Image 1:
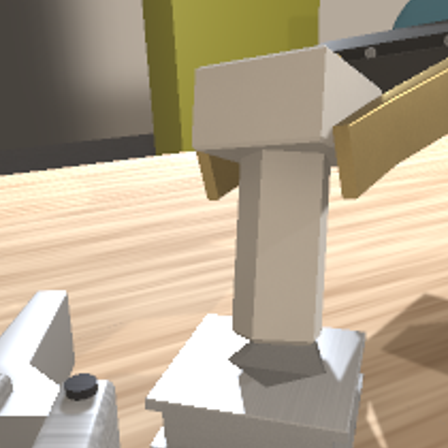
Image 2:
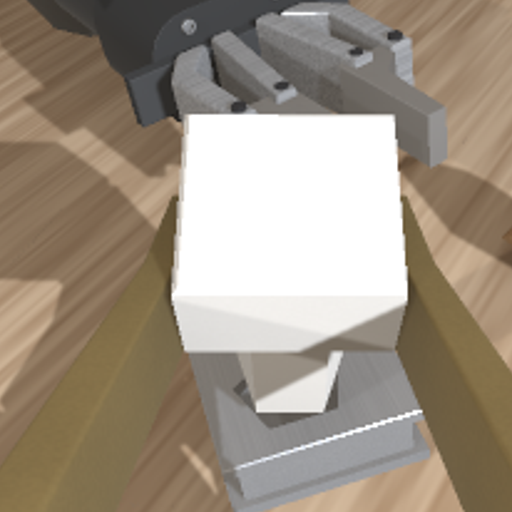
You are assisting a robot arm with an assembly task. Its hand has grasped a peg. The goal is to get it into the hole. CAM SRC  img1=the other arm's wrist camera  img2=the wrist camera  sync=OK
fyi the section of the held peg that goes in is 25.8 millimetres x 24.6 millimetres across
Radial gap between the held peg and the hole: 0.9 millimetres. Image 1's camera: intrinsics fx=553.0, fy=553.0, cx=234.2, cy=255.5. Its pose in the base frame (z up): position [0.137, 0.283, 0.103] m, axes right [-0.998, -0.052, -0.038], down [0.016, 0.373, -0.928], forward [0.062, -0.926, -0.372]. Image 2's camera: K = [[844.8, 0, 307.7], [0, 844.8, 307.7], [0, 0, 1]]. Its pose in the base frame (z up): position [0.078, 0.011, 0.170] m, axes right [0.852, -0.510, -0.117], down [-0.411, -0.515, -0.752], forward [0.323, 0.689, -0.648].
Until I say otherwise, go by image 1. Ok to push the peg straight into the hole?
No. Swing the peg's top 4° to the left and 22° nearer to the camera, pivoting on its leading end. Twist it 17° anticlockwise, as seen from its top. Move the peg 1.0 mm nearer to the camera. Then guide it straight in.
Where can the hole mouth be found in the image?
(278,357)
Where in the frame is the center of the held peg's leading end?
(277,338)
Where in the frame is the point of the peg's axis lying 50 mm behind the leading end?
(287,158)
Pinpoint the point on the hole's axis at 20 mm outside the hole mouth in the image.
(277,292)
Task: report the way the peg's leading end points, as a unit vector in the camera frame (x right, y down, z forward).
[-0.05, 1.00, 0.01]
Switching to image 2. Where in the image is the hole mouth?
(290,385)
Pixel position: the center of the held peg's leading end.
(290,372)
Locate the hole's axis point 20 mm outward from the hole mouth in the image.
(279,326)
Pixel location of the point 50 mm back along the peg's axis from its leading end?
(289,265)
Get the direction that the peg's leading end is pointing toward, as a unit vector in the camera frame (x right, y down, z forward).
[-0.02, 0.48, 0.88]
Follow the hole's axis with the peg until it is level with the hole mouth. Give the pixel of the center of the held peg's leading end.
(292,387)
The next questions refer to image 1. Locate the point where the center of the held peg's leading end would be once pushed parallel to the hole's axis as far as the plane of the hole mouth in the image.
(278,355)
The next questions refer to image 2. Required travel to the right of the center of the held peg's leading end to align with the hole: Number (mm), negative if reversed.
-0.5
